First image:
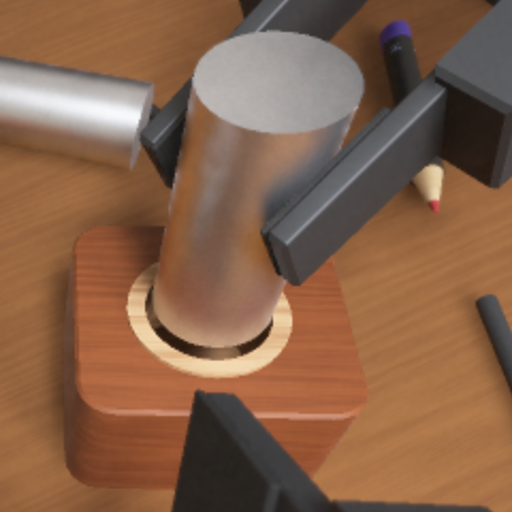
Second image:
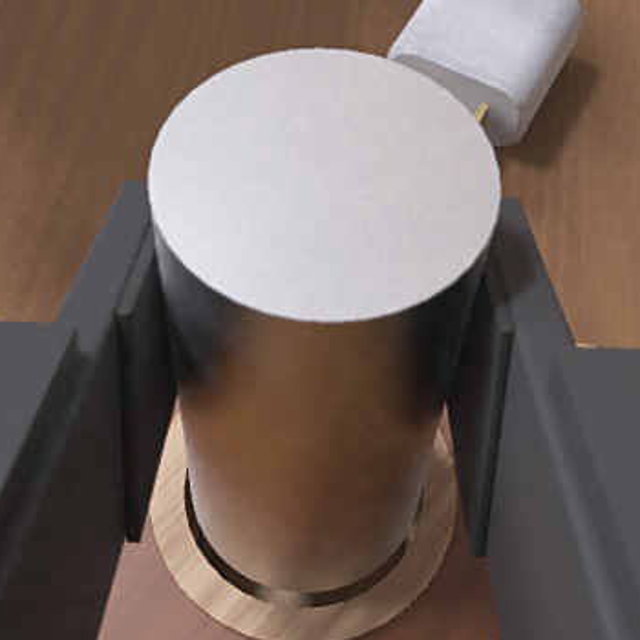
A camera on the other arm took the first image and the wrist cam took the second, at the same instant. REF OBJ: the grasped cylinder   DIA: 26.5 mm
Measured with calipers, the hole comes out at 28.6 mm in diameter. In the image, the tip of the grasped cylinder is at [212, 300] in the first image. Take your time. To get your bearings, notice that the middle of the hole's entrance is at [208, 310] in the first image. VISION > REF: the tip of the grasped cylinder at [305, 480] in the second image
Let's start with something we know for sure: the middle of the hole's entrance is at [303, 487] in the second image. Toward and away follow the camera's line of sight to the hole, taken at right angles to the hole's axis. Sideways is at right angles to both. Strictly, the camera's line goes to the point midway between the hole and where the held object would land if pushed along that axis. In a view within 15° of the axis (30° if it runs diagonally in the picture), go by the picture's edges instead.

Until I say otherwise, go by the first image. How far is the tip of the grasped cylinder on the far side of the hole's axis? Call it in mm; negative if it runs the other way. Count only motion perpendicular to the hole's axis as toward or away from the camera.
0

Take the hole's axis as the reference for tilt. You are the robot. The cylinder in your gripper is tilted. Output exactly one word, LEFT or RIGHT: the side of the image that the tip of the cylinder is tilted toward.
RIGHT

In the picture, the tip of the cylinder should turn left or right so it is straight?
left

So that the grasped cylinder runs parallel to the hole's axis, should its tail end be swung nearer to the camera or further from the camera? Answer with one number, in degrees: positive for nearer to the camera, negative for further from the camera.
-2.0
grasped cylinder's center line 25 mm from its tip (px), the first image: [236, 218]
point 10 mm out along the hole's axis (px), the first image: [218, 280]
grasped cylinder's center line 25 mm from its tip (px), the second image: [312, 375]
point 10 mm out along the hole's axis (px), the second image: [305, 454]
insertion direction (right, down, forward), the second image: [-0.03, 0.54, 0.84]
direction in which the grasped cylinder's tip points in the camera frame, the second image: [-0.04, 0.58, 0.81]
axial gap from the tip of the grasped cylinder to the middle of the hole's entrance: 3 mm
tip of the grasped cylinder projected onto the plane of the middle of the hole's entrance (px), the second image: [305, 490]
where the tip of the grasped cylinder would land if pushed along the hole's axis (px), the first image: [209, 309]
